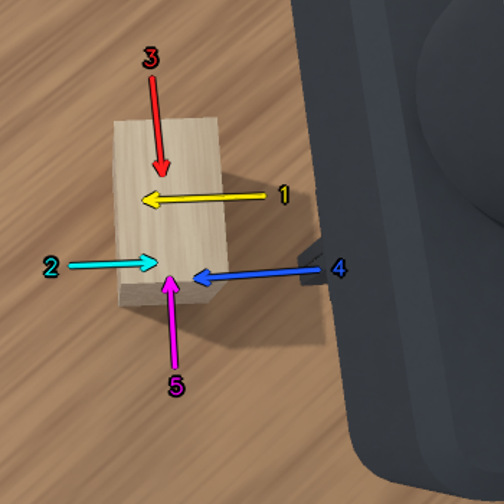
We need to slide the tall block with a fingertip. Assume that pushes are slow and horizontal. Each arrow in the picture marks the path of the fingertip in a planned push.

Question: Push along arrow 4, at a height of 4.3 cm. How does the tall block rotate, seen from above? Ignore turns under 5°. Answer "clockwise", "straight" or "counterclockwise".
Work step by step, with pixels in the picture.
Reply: The push goes from (318, 269) to (196, 278).
In the picture, it goes mostly left.
The center of mass is at (164, 218). Projected to the push's height, it's at (166, 211).
The push's line passes below the center of mass.
Pushing left, below the center of mass, turns it clockwise.
Answer: clockwise
